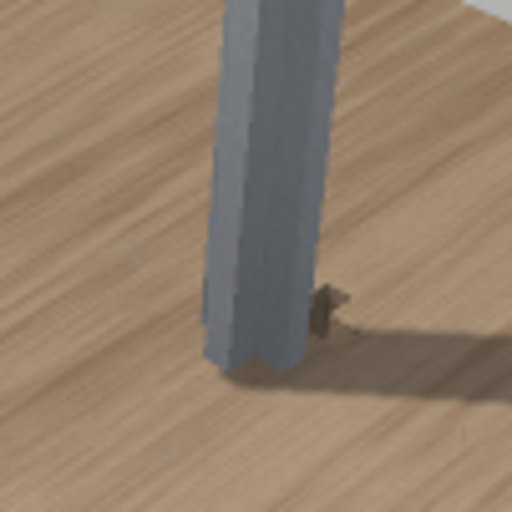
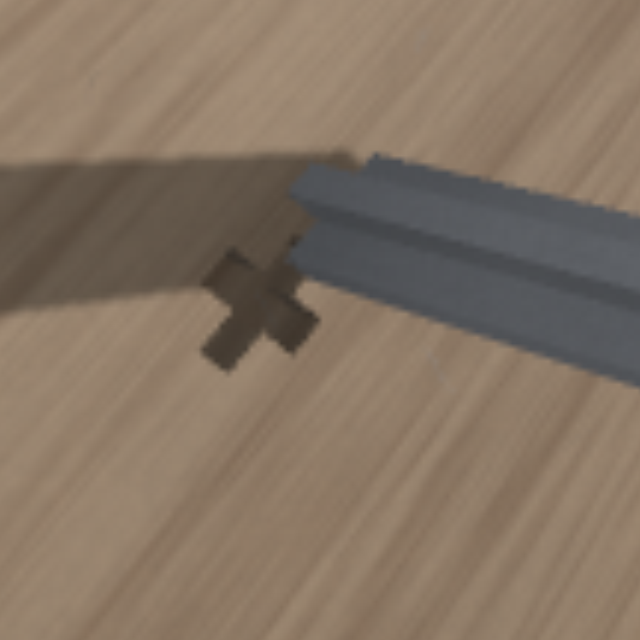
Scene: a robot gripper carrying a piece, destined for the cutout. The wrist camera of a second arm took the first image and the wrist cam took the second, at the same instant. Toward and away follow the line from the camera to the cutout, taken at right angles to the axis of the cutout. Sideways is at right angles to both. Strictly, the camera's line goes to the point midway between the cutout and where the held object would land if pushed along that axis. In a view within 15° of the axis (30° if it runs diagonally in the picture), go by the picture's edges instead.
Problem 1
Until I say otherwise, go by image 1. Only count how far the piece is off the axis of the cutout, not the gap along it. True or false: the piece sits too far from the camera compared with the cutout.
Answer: False
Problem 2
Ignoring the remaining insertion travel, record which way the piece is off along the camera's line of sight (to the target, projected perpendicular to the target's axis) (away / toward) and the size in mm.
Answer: Toward, 5.5 mm
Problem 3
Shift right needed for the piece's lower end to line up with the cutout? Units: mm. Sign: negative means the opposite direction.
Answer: 4.0
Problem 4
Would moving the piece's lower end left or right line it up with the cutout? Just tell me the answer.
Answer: Right
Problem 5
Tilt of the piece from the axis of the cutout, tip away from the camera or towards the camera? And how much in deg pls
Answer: 0°
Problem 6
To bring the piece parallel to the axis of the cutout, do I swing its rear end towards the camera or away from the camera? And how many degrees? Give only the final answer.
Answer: 0°
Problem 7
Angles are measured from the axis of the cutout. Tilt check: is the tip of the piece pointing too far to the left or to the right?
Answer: left
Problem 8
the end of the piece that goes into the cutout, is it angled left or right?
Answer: left
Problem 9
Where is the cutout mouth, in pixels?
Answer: (304, 314)
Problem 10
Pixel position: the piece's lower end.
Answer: (252, 341)
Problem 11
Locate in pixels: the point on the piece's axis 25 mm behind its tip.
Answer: (278, 64)
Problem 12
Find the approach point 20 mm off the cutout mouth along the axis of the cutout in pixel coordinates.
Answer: (316, 100)
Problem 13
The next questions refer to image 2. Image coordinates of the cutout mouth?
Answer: (262, 302)
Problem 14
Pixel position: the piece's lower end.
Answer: (342, 215)
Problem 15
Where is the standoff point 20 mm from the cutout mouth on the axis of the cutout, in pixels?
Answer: (459, 368)
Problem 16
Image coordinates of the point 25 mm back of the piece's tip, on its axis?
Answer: (585, 283)
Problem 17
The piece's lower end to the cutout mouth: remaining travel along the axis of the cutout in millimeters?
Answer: 1.4 mm
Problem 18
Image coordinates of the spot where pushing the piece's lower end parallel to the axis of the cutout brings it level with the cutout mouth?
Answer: (330, 211)
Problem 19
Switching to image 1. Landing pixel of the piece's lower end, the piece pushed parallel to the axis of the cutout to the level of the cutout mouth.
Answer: (251, 355)
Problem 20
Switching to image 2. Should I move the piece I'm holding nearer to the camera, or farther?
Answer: I should move it nearer.
